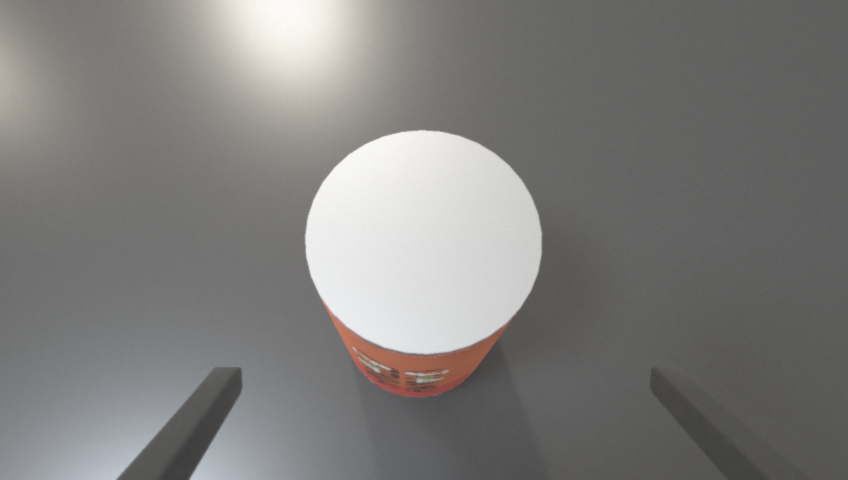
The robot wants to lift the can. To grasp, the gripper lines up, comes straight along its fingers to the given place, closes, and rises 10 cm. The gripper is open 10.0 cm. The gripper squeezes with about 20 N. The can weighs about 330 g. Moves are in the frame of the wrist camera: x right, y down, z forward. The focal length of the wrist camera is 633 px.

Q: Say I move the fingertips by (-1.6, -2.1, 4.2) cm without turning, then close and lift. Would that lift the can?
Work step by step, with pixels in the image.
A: Open fingertips: (228, 280) and (551, 281)
Their height above the table: 9.8 cm
Way in: clear.
The fingers overlap it by 2.9 cm from their tips.
Width at the pads: 6.5 cm
Once gripped, the pads press on it about 10° from head-on.
Weight: about 330 g
Center of mass: (419, 290)
The pads can hold that.
Answer: Yes.

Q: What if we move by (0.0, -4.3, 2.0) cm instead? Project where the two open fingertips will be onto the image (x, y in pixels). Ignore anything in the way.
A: (263, 206) and (624, 208)

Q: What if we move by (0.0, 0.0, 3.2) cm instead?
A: (273, 354) and (611, 354)

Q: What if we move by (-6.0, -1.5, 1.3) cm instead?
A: (26, 309) and (407, 309)

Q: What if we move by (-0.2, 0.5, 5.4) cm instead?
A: (283, 358) and (586, 357)

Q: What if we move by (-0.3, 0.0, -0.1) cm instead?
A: (229, 379) and (641, 379)
